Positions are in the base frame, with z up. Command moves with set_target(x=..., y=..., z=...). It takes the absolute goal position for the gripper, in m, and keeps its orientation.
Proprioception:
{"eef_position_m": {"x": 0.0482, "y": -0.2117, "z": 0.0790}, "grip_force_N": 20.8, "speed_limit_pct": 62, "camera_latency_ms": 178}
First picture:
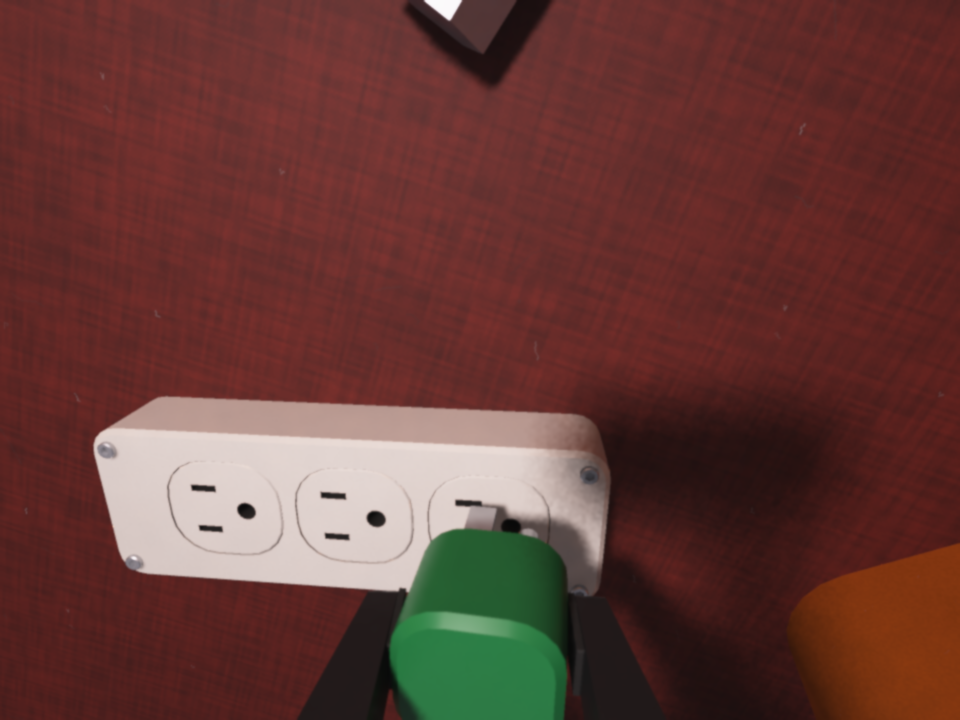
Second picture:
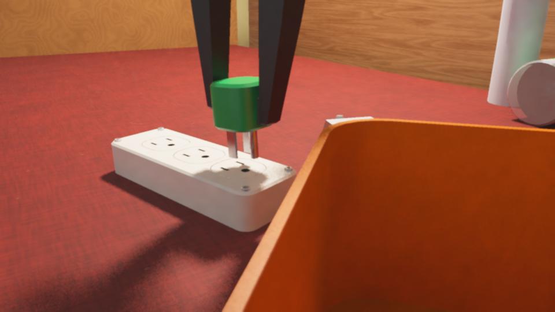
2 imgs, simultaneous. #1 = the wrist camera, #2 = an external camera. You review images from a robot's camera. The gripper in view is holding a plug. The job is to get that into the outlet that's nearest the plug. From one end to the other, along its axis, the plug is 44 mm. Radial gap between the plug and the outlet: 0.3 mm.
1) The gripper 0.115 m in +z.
set_target(x=0.0482, y=-0.2117, z=0.1940)
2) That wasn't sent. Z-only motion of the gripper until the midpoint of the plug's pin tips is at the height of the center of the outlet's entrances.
set_target(x=0.0482, y=-0.2117, z=0.0718)
